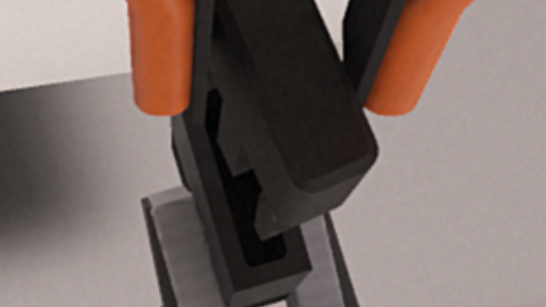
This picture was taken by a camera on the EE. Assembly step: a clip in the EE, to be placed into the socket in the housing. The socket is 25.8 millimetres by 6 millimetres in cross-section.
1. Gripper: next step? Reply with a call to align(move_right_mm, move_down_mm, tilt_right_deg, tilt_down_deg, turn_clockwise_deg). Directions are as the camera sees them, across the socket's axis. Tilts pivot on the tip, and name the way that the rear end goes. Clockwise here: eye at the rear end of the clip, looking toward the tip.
align(0.4, 0.0, 0, 0, 7)

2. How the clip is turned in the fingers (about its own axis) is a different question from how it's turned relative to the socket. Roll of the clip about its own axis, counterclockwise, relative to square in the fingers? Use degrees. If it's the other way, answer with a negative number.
24

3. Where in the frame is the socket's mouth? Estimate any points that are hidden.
[241, 172]

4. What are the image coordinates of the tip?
[243, 151]

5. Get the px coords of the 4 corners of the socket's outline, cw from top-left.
[193, 87], [235, 74], [289, 256], [247, 269]

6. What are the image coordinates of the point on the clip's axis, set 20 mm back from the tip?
[254, 105]

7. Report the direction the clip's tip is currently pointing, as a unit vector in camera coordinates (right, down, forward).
[0.01, -0.01, 1.00]

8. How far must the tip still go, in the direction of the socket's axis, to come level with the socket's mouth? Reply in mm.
Can't tell exactly when looking along the axis: probably 6 to 23 mm. A look from the side would help.

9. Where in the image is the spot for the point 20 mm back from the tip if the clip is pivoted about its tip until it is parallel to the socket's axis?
[254, 105]

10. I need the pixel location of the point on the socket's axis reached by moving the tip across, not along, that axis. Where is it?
[246, 151]

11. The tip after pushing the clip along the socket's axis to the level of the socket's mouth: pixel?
[238, 172]
